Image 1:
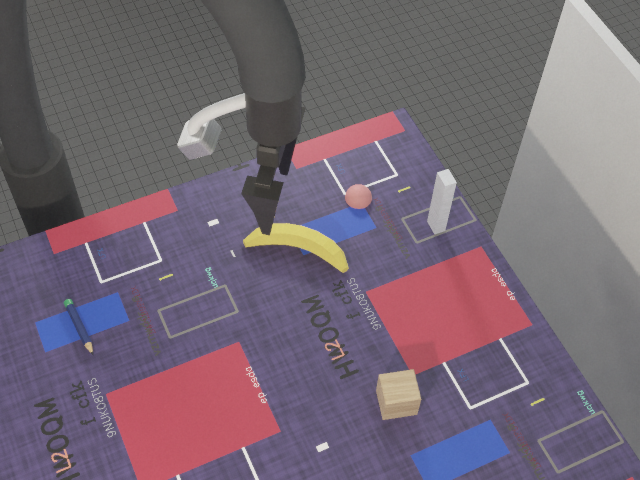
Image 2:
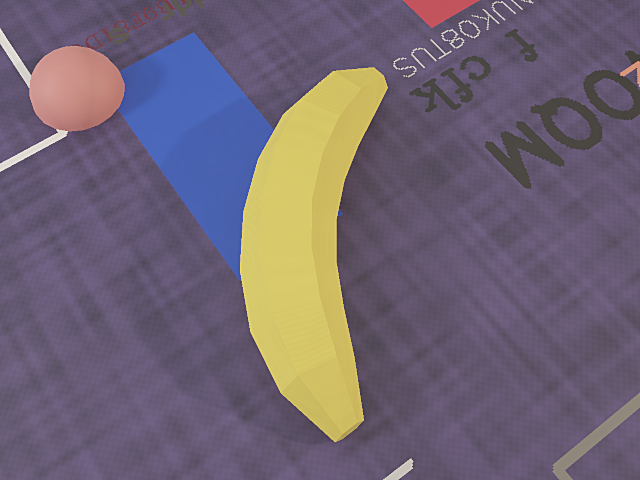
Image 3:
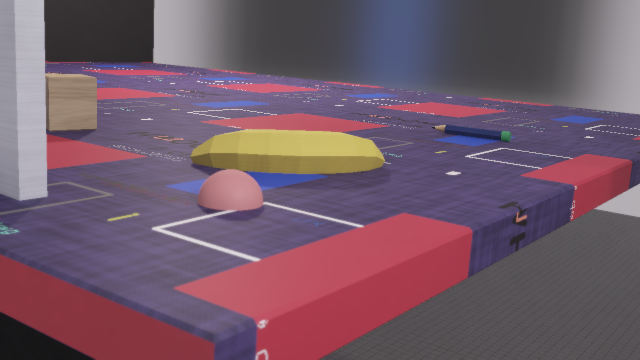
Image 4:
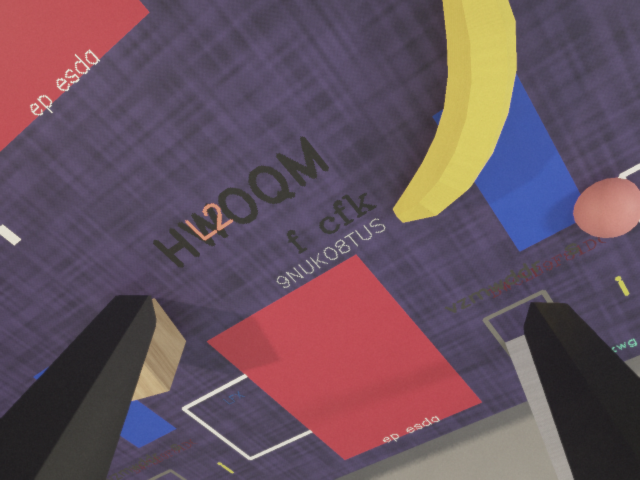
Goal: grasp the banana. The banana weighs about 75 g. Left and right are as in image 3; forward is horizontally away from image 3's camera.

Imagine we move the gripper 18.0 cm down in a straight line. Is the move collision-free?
Yes
